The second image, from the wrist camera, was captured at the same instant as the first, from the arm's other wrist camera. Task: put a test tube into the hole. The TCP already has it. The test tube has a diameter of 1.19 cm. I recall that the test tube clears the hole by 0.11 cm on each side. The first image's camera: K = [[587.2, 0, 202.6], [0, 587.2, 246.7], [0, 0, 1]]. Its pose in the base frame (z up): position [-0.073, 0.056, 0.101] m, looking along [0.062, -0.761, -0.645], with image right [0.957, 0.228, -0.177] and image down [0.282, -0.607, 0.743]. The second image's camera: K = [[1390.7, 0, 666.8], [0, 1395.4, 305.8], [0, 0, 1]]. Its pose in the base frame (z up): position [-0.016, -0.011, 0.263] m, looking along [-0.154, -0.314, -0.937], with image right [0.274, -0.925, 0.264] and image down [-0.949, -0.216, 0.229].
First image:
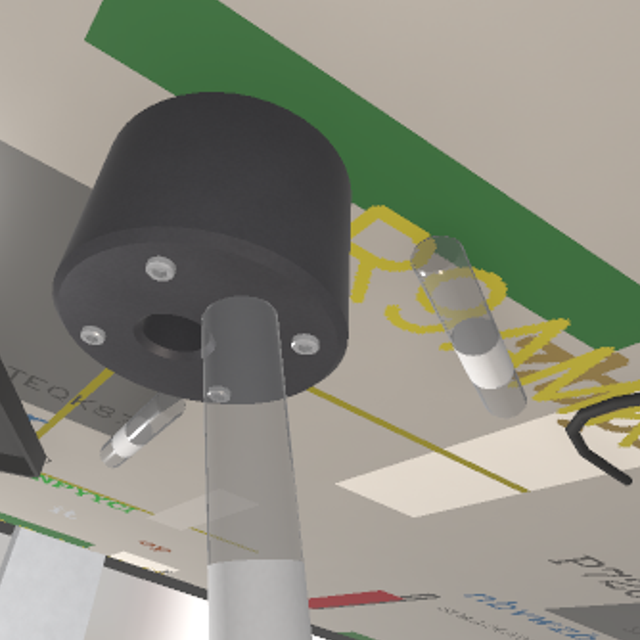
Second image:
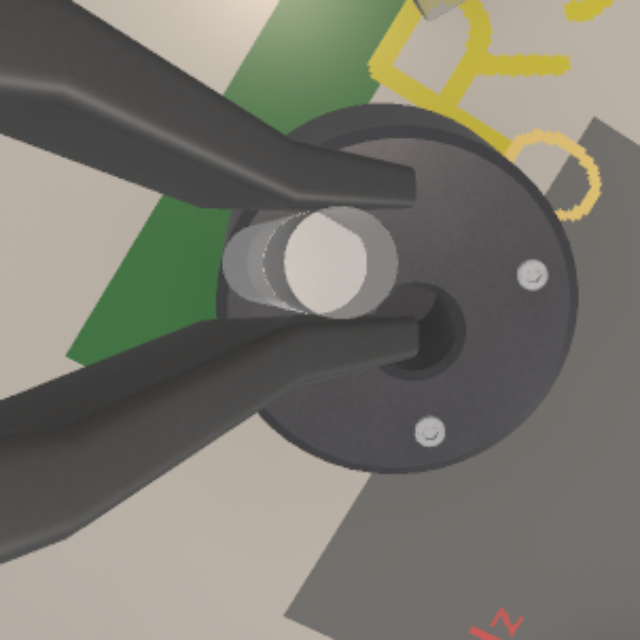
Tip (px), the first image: (239, 312)
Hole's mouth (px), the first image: (174, 338)
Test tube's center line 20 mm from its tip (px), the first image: (247, 441)
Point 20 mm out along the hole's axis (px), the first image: (150, 433)
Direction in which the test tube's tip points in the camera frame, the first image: [-0.02, -0.83, 0.56]
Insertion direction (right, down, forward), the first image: [0.18, -0.74, 0.65]
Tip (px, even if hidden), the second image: (262, 263)
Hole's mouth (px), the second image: (415, 331)
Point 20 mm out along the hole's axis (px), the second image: (427, 364)
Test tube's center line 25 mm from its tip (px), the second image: (284, 263)
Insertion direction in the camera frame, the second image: [-0.26, -0.23, 0.94]
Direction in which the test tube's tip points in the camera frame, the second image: [-0.39, -0.03, 0.92]
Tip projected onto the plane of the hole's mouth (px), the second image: (262, 253)
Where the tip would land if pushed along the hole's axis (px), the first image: (245, 273)
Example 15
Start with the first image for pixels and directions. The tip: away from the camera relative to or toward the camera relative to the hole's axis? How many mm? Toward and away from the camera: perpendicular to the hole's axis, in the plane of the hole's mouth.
Toward, 25.1 mm
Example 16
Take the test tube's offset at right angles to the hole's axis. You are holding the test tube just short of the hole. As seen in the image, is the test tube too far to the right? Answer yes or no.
Yes
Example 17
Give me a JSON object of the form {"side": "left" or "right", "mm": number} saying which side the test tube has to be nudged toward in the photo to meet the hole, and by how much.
{"side": "left", "mm": 10.2}
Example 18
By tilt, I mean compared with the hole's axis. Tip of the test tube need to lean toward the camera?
No
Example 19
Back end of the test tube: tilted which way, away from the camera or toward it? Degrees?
Away from the camera, 6°
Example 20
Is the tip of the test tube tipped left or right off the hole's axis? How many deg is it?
Left, 12°
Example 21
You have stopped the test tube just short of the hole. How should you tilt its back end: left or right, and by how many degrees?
Left, 12°
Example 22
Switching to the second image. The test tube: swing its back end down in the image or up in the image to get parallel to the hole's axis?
Down
